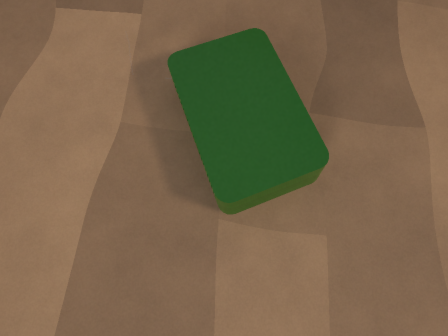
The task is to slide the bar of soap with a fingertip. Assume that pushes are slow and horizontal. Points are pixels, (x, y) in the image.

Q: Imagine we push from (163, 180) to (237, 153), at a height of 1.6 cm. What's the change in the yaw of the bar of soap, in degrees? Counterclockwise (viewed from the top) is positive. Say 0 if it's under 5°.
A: 10

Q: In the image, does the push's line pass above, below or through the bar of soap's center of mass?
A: Below it

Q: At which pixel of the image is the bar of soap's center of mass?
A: (243, 116)

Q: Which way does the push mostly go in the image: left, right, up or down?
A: right
